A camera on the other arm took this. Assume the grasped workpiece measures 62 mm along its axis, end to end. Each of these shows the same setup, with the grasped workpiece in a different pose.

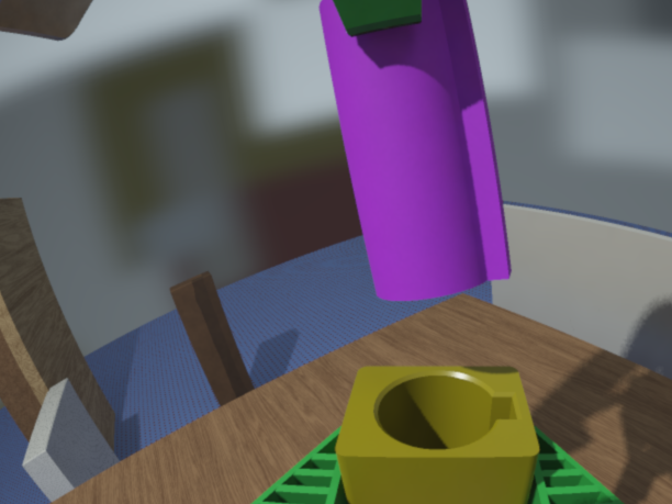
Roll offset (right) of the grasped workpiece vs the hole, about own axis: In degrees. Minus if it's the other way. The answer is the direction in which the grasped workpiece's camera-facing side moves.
-13.3

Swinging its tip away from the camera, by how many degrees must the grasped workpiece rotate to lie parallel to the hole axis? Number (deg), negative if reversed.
6.2

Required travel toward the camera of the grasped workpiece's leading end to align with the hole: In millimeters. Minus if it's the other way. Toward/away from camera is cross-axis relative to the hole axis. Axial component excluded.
10.3
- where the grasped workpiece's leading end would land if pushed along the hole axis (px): [434, 378]

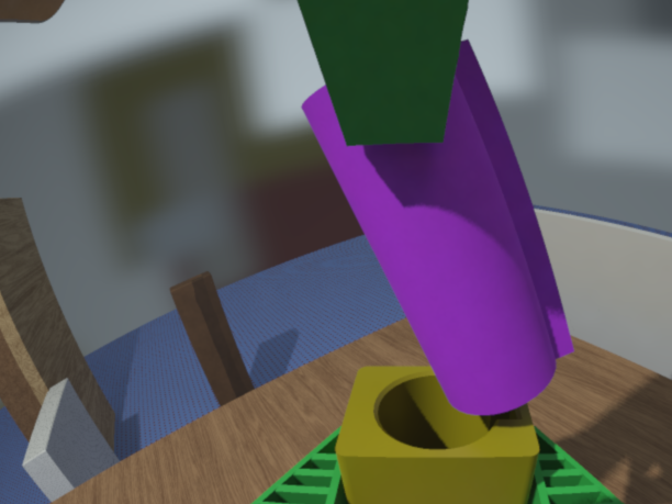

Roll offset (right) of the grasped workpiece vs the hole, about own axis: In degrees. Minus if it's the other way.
9.0

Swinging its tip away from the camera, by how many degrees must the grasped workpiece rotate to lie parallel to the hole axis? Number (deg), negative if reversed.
-3.5

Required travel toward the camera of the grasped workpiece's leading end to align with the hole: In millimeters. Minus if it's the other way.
2.1
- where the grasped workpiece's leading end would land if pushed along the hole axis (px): [496, 402]

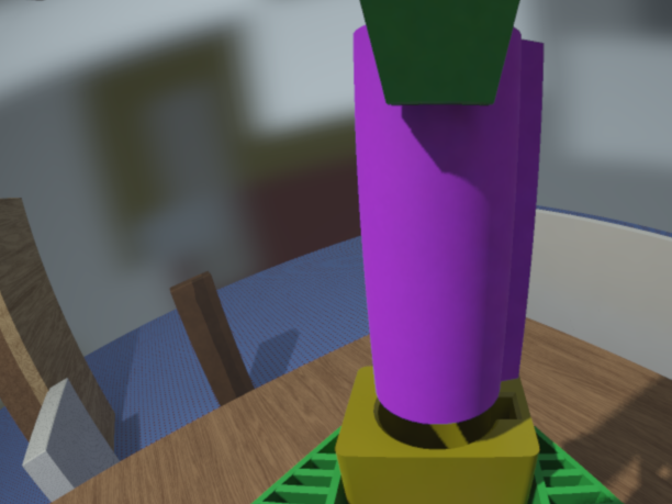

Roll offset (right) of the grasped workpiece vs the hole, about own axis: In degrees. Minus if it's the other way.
17.5

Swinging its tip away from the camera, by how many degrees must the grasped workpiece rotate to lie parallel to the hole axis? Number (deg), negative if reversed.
-0.7

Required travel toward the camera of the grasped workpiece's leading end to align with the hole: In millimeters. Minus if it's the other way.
-4.3
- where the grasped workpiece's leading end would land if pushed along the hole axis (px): [437, 418]
